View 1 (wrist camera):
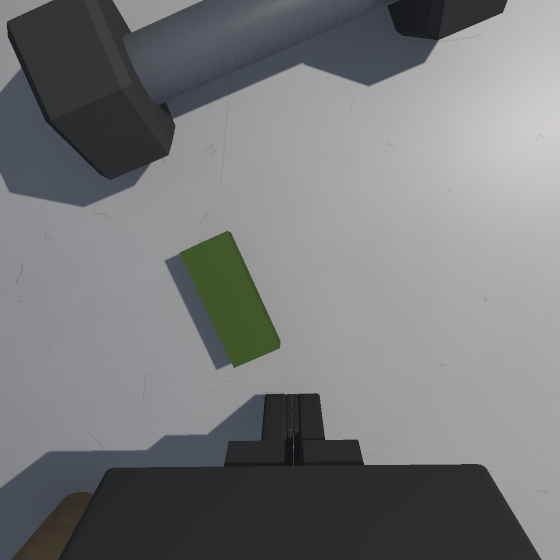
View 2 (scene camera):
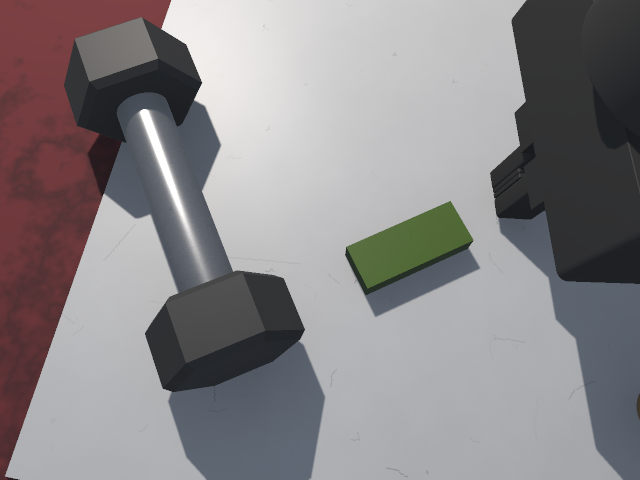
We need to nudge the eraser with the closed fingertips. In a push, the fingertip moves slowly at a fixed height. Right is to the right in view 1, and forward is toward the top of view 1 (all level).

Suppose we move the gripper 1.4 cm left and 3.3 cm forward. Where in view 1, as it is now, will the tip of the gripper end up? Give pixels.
(261, 341)

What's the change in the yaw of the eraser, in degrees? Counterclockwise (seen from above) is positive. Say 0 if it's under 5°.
0

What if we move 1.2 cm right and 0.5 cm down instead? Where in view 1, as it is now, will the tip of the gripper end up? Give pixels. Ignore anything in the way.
(317, 407)
